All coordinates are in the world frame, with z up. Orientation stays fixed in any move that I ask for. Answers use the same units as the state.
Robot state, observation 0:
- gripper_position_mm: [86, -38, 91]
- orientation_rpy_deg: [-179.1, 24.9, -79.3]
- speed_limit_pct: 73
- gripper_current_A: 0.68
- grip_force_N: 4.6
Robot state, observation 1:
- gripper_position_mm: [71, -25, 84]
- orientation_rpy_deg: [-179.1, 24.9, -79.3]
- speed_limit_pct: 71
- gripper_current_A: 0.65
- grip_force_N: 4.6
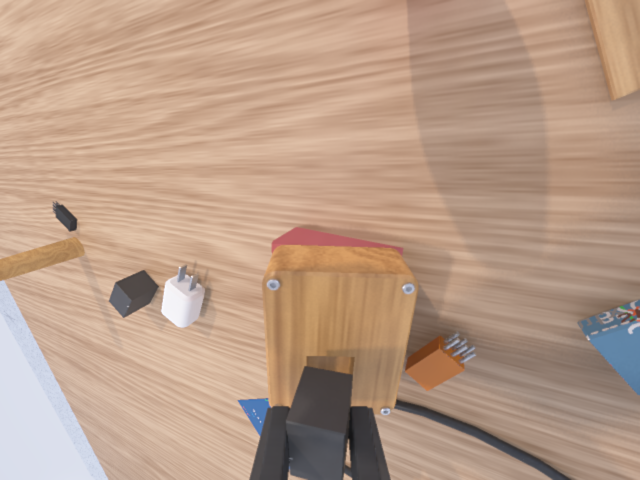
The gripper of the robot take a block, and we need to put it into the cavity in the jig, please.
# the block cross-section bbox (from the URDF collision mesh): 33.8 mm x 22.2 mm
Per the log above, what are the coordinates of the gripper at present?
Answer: [71, -25, 84]
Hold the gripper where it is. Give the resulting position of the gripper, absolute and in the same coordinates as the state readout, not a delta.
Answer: [71, -25, 84]
